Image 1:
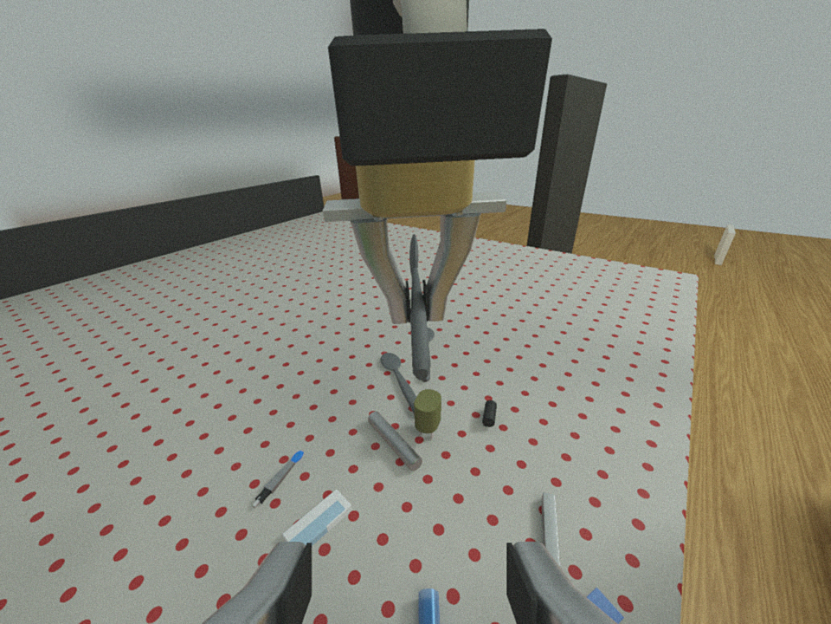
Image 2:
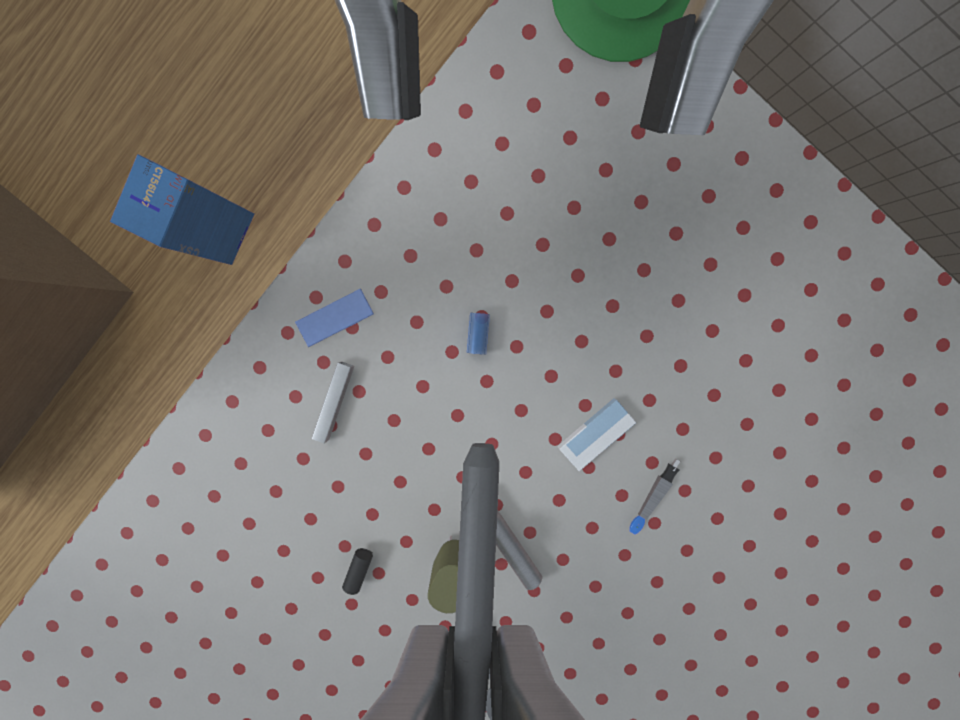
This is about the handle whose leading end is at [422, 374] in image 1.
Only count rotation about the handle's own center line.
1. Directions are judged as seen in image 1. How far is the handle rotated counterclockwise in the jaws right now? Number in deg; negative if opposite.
-5
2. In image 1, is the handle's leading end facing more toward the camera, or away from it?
toward
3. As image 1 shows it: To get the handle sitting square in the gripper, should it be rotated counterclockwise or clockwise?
counterclockwise
